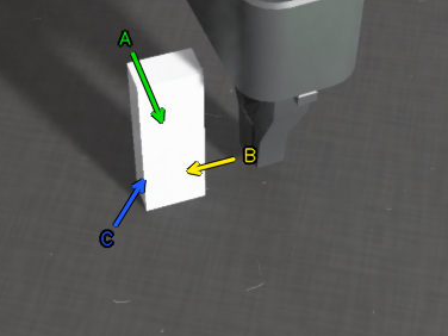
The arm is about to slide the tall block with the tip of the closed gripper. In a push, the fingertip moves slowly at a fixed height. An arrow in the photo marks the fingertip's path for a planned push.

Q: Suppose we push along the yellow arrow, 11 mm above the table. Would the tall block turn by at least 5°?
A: No.
